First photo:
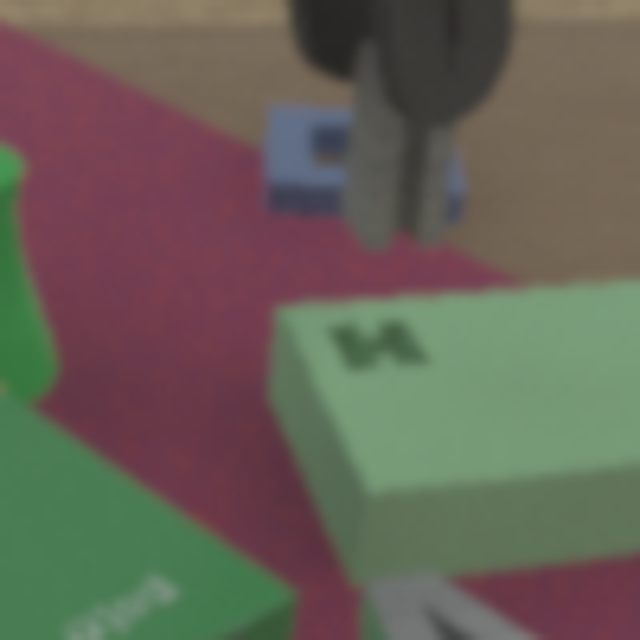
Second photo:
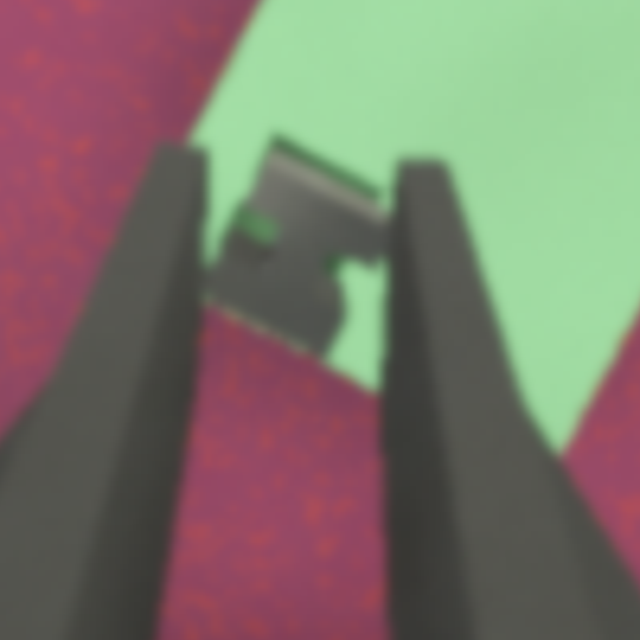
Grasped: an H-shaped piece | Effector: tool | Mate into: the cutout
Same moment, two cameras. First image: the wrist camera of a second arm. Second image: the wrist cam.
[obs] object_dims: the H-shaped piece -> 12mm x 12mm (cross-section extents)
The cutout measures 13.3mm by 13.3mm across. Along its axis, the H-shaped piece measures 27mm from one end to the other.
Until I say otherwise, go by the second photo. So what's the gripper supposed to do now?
It's lined up and straight, so push it straight in.
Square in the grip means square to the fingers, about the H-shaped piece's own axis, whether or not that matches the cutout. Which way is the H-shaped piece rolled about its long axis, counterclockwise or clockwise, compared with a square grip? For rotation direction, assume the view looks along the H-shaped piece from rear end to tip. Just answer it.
clockwise
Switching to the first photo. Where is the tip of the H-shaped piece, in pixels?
(390, 228)
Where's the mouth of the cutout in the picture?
(377, 344)
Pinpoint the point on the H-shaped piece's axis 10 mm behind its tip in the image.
(397, 167)
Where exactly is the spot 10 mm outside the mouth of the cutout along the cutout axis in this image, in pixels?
(384, 287)
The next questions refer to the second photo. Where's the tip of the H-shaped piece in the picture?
(298, 234)
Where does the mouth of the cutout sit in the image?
(301, 216)
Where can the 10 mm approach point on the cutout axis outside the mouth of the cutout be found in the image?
(300, 224)
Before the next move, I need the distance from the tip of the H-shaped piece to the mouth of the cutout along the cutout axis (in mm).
20
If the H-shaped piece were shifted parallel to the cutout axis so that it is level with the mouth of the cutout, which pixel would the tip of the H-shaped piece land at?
(300, 218)
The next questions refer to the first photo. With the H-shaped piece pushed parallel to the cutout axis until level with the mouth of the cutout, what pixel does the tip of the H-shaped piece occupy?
(376, 344)
